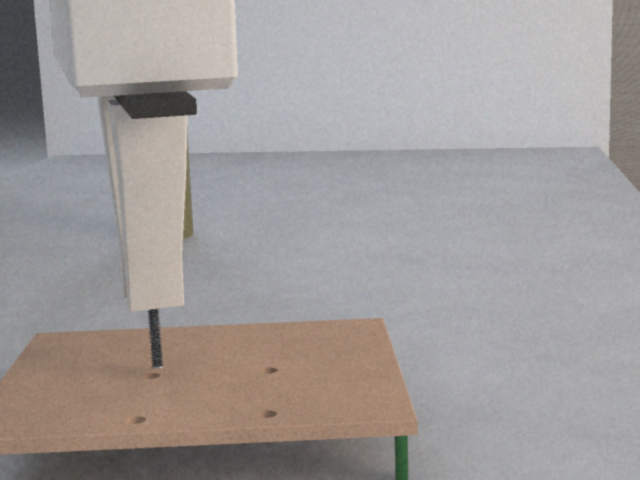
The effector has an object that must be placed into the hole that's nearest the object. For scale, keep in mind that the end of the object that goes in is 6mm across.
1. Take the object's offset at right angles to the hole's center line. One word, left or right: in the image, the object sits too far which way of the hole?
right
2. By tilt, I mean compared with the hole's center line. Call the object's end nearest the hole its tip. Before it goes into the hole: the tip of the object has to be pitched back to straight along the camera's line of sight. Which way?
Away from the lens
